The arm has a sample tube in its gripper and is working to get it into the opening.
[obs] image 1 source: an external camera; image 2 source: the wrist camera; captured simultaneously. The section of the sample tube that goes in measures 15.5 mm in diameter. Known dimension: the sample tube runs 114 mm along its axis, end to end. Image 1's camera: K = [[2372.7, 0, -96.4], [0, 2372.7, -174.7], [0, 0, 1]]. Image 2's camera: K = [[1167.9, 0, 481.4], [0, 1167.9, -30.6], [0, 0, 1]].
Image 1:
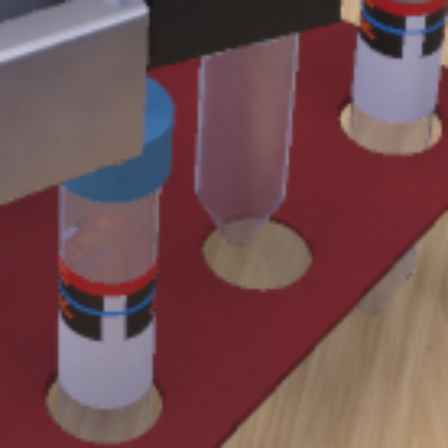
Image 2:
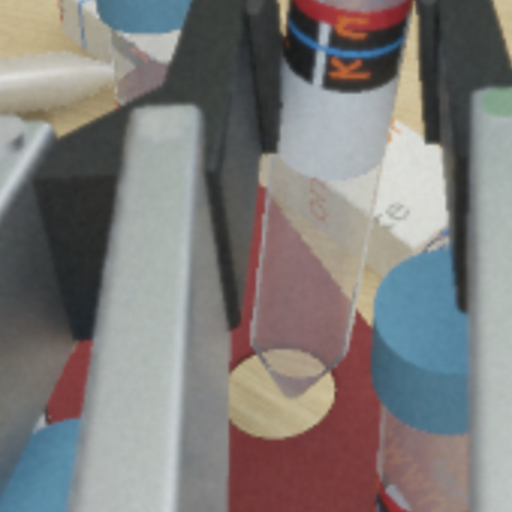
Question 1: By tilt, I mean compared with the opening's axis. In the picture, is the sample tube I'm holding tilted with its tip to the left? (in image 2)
Yes
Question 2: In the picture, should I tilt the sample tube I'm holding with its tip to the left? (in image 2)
No
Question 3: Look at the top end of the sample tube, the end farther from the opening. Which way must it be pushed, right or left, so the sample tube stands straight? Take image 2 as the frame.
Left
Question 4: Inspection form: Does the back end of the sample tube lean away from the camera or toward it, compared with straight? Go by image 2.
The back end leans 3° toward the camera.
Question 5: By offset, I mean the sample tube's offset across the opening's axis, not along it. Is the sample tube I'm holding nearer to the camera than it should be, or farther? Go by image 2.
It's nearer than it should be.
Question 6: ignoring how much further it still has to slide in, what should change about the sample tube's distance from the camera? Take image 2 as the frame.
make it farther
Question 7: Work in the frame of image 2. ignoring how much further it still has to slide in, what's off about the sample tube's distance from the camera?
it's too close
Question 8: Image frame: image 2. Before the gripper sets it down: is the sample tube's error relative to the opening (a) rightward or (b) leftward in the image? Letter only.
a
